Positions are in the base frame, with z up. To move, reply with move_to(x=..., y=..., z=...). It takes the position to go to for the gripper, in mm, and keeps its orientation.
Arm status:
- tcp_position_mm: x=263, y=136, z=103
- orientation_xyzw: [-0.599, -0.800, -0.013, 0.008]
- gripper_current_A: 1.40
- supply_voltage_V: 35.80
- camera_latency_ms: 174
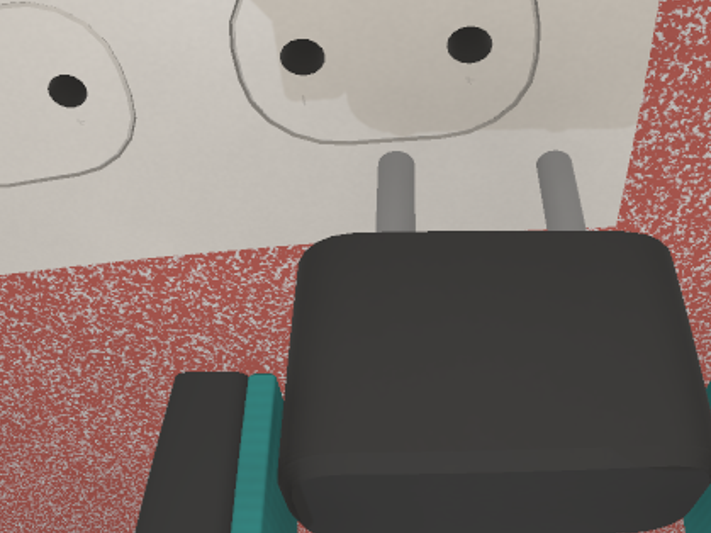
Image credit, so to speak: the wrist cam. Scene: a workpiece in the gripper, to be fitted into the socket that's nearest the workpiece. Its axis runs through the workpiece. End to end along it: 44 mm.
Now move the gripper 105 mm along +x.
move_to(x=368, y=136, z=103)

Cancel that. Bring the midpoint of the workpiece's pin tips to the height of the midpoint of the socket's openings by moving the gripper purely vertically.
move_to(x=263, y=136, z=98)

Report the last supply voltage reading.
35.80 V
